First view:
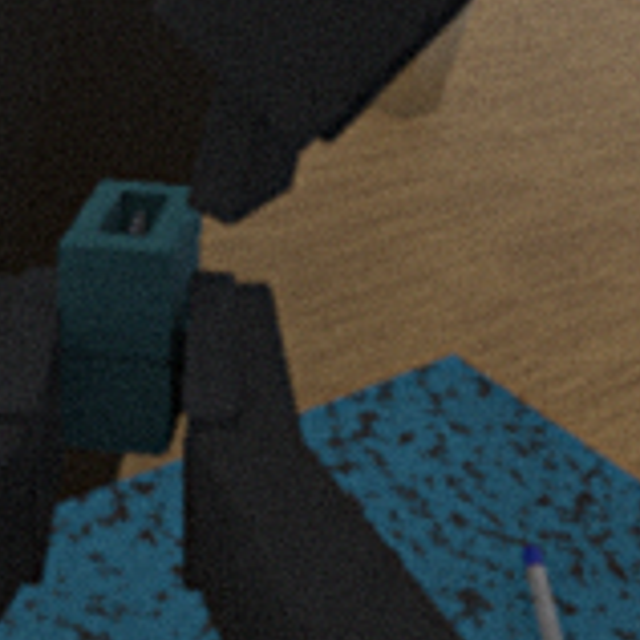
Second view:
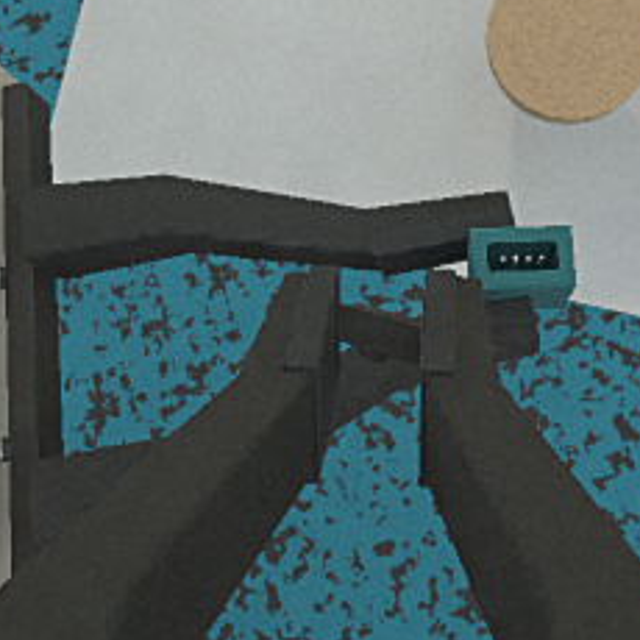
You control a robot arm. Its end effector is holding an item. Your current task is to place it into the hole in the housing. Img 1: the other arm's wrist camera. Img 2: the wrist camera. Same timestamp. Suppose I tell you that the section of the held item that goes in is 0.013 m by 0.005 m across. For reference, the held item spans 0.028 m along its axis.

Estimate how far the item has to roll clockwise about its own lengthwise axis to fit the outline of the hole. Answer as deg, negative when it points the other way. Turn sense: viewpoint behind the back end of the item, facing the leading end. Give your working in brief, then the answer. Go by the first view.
Across its leading end, its midline runs from [215, 188] to [264, 209]
Matched to the hole, that would run from [212, 191] to [266, 206]
So it's rolled about 18° clockwise
So: -18
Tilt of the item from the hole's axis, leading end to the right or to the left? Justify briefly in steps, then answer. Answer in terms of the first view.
Leading end at [239, 198]
10 mm back along its center line: [266, 96]
If it were straight, that would be at [242, 91]
The difference has a component of 23.5 px to the right
At about 11.34 px/mm, that's 23.5 / 11.34 = 2.1 mm
Its back end leans asin(2.1 / 10) = 12° that way, so its leading end points to the left
So: left
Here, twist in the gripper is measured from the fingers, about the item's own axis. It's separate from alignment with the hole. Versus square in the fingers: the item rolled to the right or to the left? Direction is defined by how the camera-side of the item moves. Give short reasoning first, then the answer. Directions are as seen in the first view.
Across its leading end, its midline runs from [215, 188] to [264, 209]
Square in the fingers, that would run from [213, 190] to [266, 207]
So it's rolled about 14° to the left
So: left
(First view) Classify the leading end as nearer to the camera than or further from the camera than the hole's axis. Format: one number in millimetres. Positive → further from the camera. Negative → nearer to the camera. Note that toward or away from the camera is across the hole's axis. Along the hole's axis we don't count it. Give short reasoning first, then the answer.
The first view: leading end at [239, 198], hole at [134, 212]
The second view: leading end at [388, 326], hole at [522, 256]
Let g be the gap along the axis, d the offset away from the first view's camera, and s the offset to the right in the first view
s ≈ 10.3 mm
In the first view it looks 1.4 mm out along the axis: 0.94 g + 0.35 d - 0.01 s = 1.4
In the second view it looks -18.7 mm across the axis (right is positive): 0.86 d + 0.51 s = -18.7
Solving: g = 12.0 mm, d = -27.9 mm
So: -27.9
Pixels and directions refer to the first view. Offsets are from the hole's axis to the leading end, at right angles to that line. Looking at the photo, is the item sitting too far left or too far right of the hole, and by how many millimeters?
Too far right, 10.3 mm
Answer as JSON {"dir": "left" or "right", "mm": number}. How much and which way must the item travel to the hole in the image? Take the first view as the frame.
{"dir": "left", "mm": 10.3}
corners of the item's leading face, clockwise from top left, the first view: [182, 207], [245, 171], [292, 190], [232, 229]
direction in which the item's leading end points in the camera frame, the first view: [-0.22, 0.94, 0.27]
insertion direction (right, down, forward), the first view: [-0.01, 0.98, 0.21]
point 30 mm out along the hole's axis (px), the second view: [536, 213]
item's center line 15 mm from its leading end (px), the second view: [382, 330]
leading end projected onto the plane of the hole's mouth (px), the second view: [390, 337]
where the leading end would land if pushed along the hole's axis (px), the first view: [235, 321]
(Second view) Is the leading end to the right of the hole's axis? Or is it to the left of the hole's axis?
left
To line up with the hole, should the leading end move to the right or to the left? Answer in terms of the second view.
right
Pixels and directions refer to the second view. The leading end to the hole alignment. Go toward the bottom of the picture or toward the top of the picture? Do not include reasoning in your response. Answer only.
up
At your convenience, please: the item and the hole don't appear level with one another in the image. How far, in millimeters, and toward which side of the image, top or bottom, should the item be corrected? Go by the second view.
Toward the top, 15.4 mm
